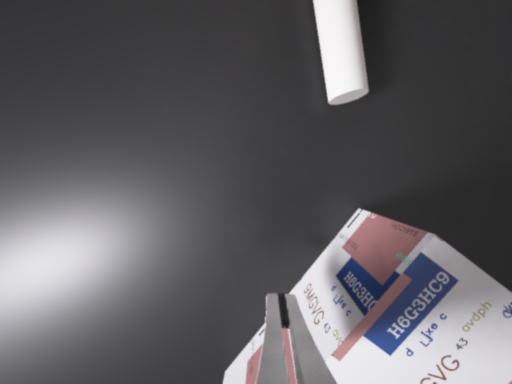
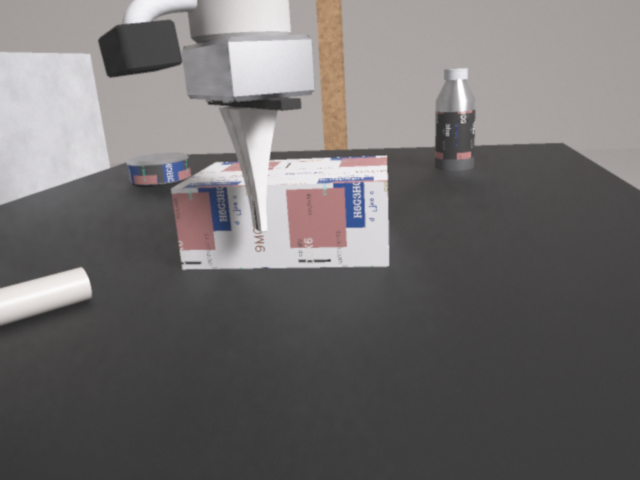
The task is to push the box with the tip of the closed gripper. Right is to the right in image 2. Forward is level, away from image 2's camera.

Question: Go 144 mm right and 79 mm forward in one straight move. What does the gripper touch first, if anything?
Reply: The box
